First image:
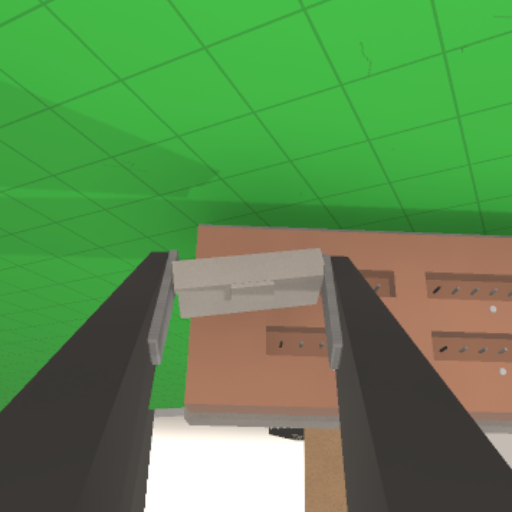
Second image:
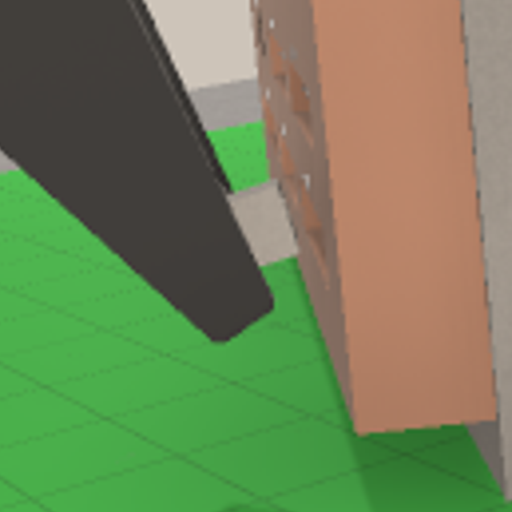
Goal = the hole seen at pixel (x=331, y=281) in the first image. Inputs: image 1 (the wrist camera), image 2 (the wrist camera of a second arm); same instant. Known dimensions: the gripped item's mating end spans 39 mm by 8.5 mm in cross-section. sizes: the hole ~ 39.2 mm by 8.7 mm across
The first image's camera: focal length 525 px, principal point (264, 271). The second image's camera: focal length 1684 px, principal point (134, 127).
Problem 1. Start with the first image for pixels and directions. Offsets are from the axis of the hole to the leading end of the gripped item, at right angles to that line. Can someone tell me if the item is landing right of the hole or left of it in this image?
It's landing left of it.
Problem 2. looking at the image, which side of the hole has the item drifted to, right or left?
left
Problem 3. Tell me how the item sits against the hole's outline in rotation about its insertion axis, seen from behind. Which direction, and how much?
Counterclockwise, 10 degrees
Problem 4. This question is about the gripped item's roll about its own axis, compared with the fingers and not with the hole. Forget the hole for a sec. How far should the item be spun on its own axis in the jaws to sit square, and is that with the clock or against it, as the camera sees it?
10 degrees with the clock
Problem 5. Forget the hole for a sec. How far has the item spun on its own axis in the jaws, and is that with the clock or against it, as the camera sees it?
10 degrees against the clock
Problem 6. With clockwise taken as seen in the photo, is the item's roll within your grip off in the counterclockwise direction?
Yes
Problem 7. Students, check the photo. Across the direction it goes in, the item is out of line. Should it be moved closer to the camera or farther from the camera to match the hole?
Farther
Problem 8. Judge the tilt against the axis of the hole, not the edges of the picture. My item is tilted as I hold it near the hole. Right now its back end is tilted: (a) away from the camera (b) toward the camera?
a
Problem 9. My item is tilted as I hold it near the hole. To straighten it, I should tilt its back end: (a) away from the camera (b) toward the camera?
b
